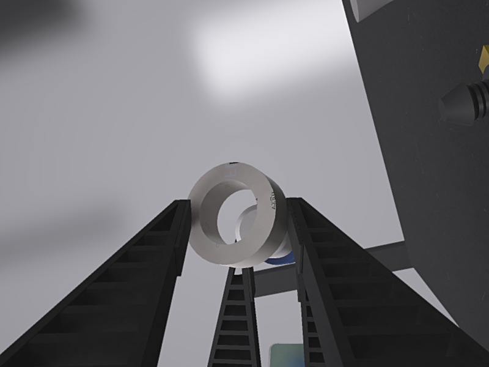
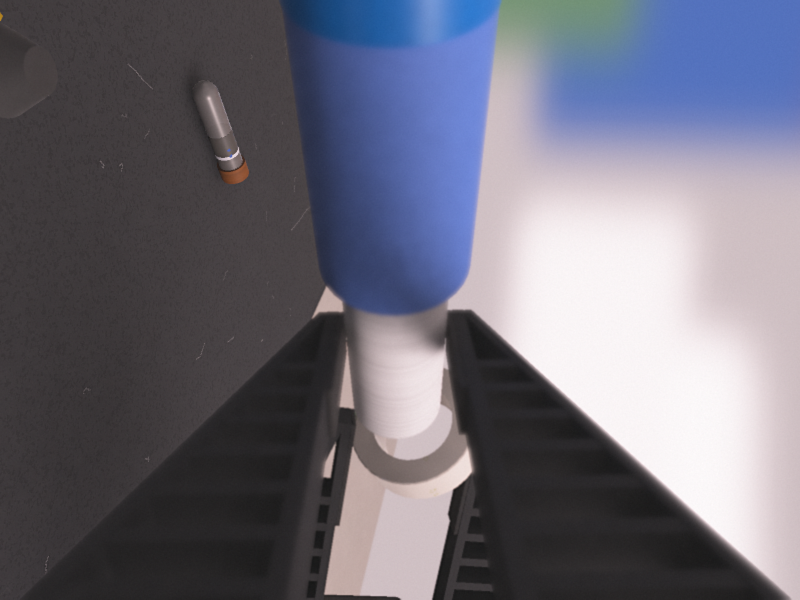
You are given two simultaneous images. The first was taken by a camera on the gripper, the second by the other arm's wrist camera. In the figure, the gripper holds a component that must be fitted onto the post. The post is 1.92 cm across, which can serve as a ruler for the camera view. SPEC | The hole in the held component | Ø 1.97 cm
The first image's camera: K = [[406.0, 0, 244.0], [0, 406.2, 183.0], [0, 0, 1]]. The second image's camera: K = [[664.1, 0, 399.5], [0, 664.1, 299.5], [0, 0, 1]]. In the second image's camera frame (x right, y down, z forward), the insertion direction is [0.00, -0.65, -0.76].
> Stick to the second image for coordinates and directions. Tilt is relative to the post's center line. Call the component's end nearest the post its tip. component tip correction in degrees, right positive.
14.9
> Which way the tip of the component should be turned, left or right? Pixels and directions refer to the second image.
It should be turned to the right.
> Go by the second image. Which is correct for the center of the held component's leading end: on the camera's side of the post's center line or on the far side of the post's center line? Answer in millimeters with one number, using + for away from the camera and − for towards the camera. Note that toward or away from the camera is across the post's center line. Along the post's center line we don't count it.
+3.1
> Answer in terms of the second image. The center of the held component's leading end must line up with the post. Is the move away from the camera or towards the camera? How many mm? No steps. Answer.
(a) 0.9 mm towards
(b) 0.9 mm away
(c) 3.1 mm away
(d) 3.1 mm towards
d
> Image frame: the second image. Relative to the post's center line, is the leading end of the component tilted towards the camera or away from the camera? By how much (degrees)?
towards, 6.9°
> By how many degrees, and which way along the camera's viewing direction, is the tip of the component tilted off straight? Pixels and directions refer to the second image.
6.9° toward the camera
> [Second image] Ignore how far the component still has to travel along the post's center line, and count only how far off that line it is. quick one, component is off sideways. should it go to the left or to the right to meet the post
to the left
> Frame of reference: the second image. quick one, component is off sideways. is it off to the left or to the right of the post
to the right
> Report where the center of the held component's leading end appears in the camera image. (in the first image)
[243, 218]
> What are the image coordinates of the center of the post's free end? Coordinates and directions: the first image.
[260, 230]
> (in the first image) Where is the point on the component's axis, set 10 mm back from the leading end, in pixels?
[229, 212]
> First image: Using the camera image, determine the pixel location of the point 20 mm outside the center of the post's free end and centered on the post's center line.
[250, 226]
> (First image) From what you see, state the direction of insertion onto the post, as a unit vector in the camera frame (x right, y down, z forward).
[0.19, 0.17, 0.97]
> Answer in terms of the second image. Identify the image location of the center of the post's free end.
[396, 404]
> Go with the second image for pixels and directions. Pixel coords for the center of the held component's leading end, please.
[412, 420]
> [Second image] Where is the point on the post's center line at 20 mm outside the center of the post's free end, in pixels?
[397, 447]
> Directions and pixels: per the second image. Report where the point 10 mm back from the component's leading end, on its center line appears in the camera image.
[421, 435]
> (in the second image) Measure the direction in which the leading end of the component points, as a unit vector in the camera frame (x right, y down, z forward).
[-0.26, -0.53, -0.80]
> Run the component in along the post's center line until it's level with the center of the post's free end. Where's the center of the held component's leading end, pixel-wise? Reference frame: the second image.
[412, 392]
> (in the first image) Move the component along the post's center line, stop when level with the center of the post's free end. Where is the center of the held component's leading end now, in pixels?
[250, 221]
